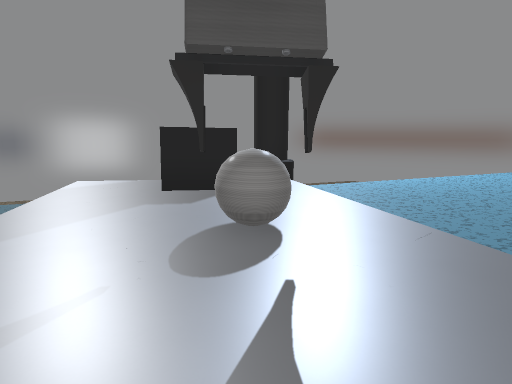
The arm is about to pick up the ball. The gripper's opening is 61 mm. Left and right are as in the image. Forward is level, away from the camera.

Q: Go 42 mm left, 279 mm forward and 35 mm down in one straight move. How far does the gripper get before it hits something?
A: About 159 mm
